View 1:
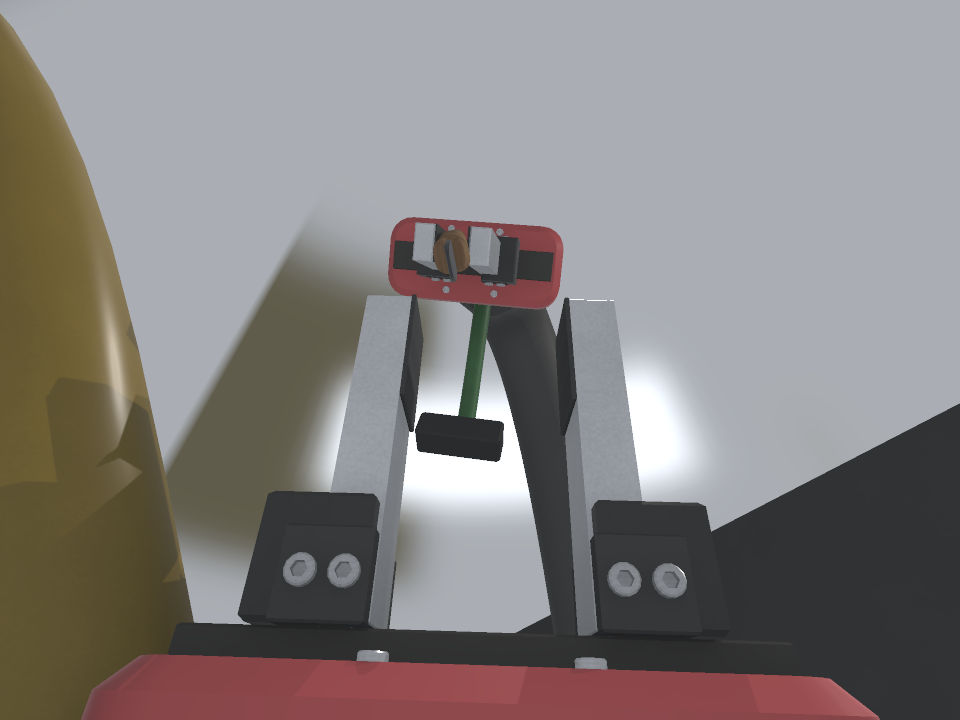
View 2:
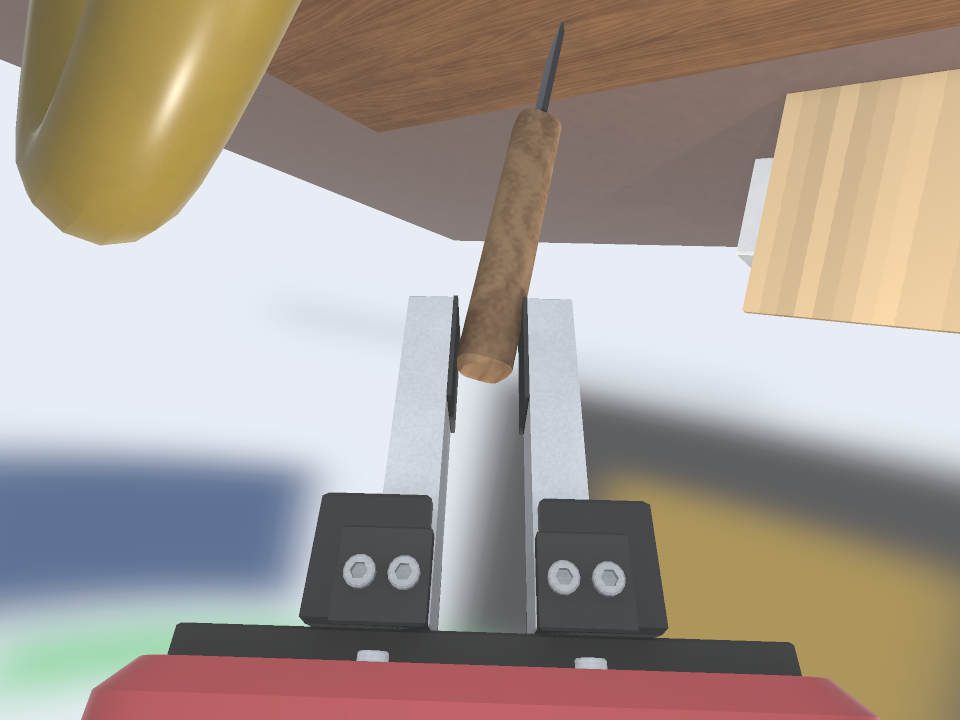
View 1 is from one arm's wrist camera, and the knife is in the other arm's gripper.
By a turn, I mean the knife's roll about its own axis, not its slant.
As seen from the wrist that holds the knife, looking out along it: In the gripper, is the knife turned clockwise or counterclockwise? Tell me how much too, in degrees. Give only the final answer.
14.6 degrees clockwise

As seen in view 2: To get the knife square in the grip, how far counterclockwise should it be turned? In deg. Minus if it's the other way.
+14.6

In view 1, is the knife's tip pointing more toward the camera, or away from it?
Toward

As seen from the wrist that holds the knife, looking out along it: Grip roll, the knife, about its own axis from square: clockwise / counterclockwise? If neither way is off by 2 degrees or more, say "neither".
Clockwise
